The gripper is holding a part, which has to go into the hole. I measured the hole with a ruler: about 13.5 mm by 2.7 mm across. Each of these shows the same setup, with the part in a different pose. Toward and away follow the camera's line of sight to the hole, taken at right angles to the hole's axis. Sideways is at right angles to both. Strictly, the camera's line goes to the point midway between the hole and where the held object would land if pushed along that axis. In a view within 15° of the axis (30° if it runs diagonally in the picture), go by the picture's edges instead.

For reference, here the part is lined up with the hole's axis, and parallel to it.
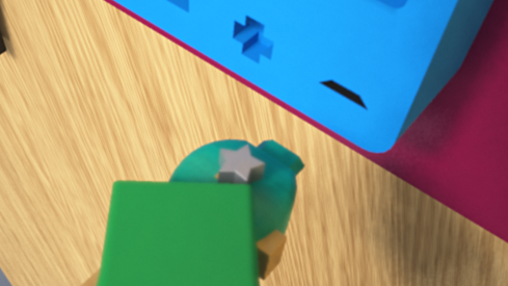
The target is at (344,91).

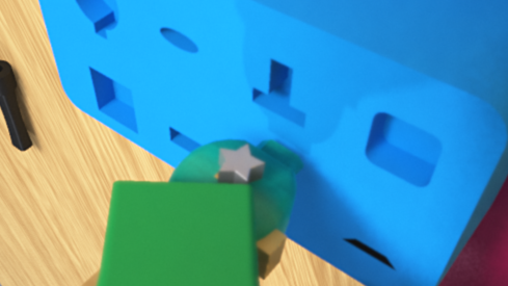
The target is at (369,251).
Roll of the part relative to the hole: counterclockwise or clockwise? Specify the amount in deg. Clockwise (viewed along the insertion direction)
clockwise, 5 degrees
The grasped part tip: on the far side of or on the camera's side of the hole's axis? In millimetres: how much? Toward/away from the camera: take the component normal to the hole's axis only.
camera's side, 9.9 mm
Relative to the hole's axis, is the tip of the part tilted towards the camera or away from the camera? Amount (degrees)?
0 degrees
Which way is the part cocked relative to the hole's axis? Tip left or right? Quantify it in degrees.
0 degrees
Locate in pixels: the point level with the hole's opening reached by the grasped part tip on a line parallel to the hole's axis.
(288,145)

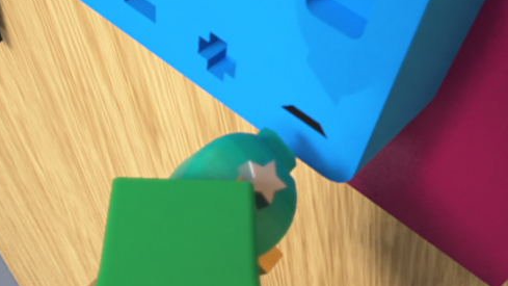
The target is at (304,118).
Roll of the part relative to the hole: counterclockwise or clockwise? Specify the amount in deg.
clockwise, 30 degrees
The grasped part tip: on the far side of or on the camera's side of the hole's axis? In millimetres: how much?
camera's side, 1.9 mm
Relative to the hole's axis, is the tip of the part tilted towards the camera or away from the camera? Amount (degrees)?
away, 2 degrees
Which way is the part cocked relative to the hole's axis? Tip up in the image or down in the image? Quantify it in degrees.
up, 5 degrees
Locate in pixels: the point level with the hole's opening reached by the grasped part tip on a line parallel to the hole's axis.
(312,119)

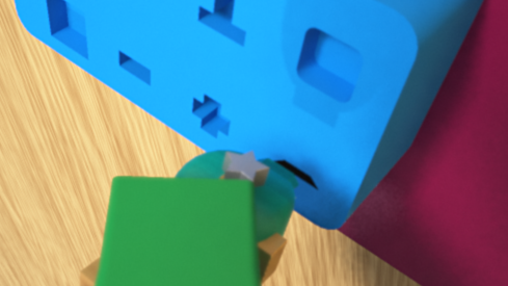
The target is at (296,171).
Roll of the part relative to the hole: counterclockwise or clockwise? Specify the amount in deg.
0 degrees
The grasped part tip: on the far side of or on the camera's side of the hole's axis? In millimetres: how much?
camera's side, 8.3 mm
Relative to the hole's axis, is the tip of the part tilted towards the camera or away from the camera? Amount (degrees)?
away, 7 degrees
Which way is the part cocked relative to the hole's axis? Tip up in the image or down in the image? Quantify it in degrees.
down, 3 degrees
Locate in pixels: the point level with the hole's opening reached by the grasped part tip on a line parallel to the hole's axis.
(304,145)

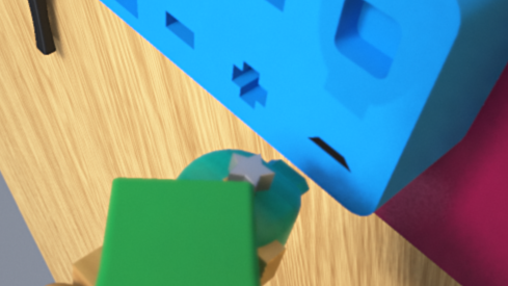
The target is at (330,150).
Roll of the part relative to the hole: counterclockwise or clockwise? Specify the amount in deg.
clockwise, 1 degree
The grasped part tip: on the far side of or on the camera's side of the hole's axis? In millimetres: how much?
camera's side, 1.7 mm
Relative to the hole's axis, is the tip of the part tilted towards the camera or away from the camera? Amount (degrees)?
away, 9 degrees
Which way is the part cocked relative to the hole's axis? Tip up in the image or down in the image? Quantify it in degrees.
down, 1 degree
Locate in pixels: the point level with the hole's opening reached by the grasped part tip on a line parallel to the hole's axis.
(330,143)

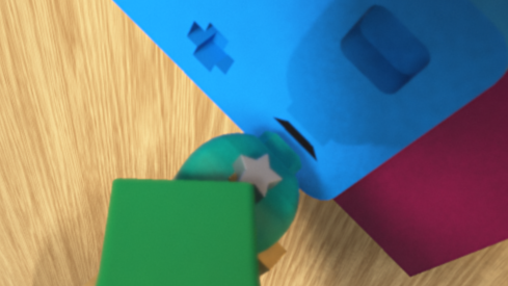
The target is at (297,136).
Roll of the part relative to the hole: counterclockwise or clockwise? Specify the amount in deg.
0 degrees
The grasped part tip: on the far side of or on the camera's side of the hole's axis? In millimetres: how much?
0.0 mm
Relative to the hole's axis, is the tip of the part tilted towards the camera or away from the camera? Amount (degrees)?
0 degrees
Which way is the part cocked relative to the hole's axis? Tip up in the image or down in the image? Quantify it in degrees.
0 degrees
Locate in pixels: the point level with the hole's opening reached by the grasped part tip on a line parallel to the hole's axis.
(297,135)

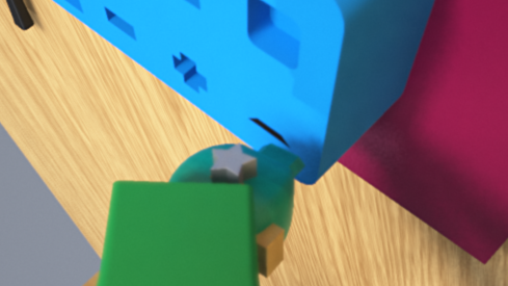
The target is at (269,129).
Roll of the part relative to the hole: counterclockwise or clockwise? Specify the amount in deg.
counterclockwise, 9 degrees
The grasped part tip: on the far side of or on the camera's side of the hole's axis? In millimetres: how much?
camera's side, 13.7 mm
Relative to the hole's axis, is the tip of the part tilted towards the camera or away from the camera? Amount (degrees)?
away, 10 degrees
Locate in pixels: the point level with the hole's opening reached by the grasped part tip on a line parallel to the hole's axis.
(308,129)

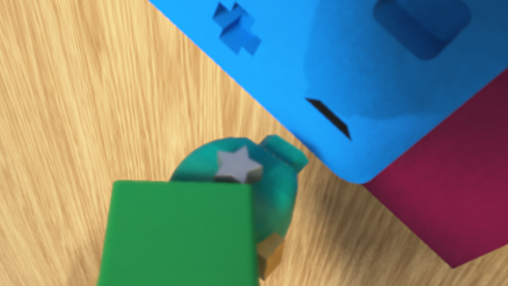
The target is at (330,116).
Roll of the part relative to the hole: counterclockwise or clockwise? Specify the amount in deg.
counterclockwise, 18 degrees
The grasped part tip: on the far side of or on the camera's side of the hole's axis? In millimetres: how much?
far side, 6.2 mm
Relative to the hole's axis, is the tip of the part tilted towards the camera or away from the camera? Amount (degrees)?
towards, 5 degrees
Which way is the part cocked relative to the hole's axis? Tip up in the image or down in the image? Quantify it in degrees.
0 degrees
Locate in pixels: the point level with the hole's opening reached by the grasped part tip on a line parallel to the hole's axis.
(310,123)
